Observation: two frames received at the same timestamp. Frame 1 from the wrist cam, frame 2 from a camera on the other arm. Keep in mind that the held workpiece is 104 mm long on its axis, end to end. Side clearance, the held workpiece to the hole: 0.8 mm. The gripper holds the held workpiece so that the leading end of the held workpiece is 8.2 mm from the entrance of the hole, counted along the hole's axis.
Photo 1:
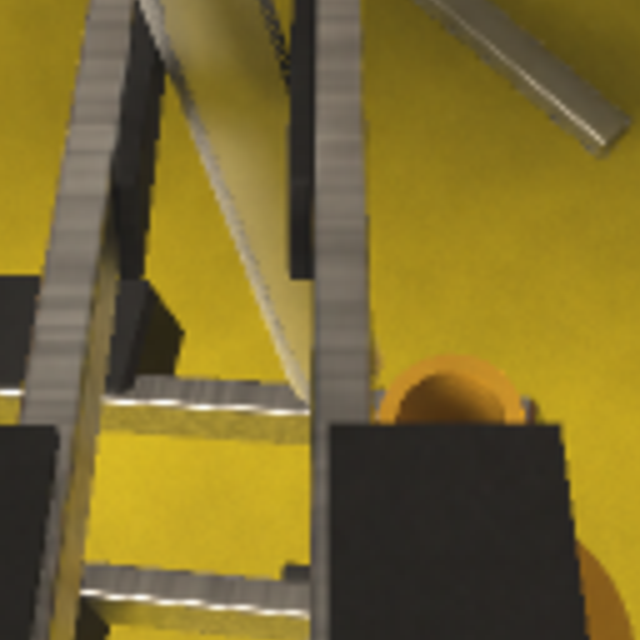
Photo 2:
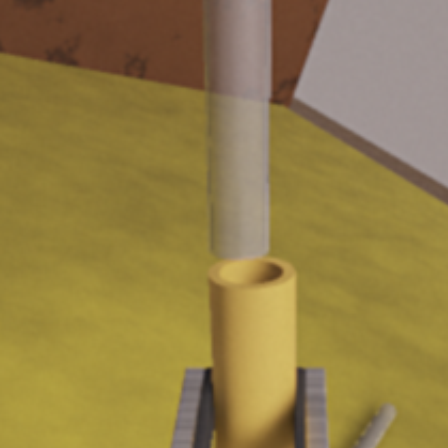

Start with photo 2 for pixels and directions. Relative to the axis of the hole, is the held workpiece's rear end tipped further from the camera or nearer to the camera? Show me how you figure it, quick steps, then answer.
If it were straight, the held workpiece would be seen about 69° from end-on
It's seen about 71° from end-on
Its rear end leans 71 - 69 = 2° further from the camera, so its tip points nearer to the camera
Answer: Further

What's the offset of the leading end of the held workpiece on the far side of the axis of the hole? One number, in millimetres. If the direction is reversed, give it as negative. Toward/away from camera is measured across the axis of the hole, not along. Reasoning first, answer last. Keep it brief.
Photo 2: tip at [238, 249], hole at [251, 271]
Photo 1: tip at [334, 363], hole at [449, 424]
Let g be the gap along the axis, d the offset away from photo 2's camera, and s the offset to the right in photo 2
s ≈ -2.1 mm
In photo 2 it looks 3.6 mm out along the axis: 0.93 g + 0.38 d = 3.6
In photo 1 it looks -9.0 mm across the axis (right is positive): 0.92 d - 0.38 s = -9.0
Solving: g = 8.2 mm, d = -10.6 mm
Answer: -10.6

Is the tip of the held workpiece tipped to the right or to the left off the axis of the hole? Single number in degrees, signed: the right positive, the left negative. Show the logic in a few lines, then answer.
Tip at [238, 249]
30 mm back along its center line: [236, 55]
If it were straight, that would be at [232, 56]
The difference has a component of 4.1 px to the right
At about 6.86 px/mm, that's 4.1 / 6.86 = 0.6 mm
Its rear end leans asin(0.6 / 30) = 1° that way, so its tip points to the left
Answer: -1
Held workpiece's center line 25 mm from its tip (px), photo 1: [293, 246]
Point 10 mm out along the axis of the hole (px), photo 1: [435, 380]
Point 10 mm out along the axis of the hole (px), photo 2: [250, 217]
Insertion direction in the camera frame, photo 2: [0.00, 0.91, 0.40]
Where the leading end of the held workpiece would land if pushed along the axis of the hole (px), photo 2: [239, 296]
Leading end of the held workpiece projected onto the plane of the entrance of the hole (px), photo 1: [348, 399]

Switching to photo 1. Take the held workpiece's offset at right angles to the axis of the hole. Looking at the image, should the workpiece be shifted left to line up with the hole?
No
